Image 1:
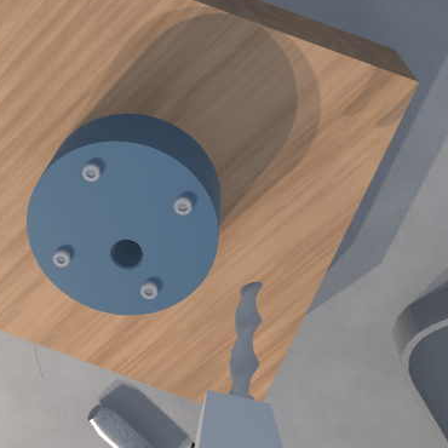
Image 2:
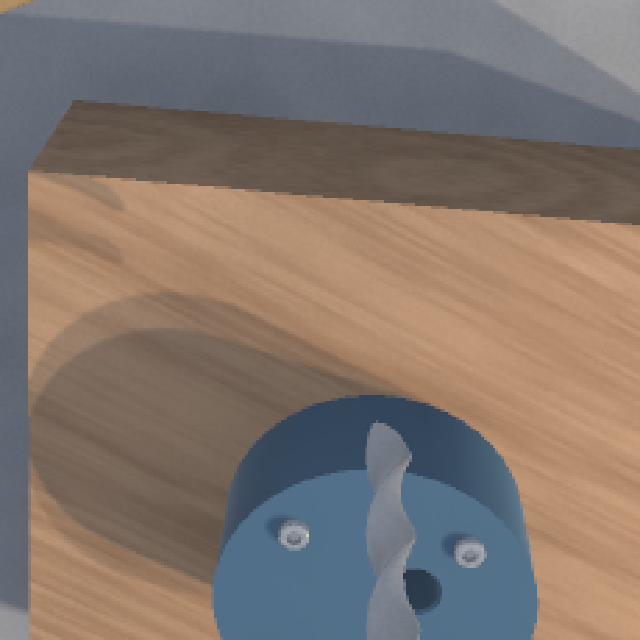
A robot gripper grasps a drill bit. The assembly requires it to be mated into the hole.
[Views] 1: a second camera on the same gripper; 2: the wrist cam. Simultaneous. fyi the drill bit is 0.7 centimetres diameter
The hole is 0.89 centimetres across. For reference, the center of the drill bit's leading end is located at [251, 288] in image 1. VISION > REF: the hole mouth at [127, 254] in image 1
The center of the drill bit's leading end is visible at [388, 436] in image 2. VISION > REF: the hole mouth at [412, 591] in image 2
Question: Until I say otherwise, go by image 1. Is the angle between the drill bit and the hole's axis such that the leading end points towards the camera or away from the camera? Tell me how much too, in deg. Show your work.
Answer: If it were straight, the drill bit would be seen about 33° from end-on
It's seen about 32° from end-on
Its back end leans 33 - 32 = 1° towards the camera, so its leading end points away from the camera
So: 1° away

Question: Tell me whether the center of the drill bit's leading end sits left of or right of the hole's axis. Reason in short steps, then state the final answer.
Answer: Leading end at [251, 288], hole at [127, 254]
Gap along the axis ≈ 7.0 mm
Pushed straight in, it lands at [251, 274]
Its miss has a component of 125.4 px right
Scale that way ≈ 3.51 px/mm
Offset = 125.4 / 3.51 = 35.7 mm
So: Right
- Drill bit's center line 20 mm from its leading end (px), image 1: [247, 331]
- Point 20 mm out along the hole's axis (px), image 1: [115, 293]
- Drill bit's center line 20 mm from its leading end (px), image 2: [390, 524]
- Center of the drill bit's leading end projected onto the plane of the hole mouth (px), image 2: [387, 411]
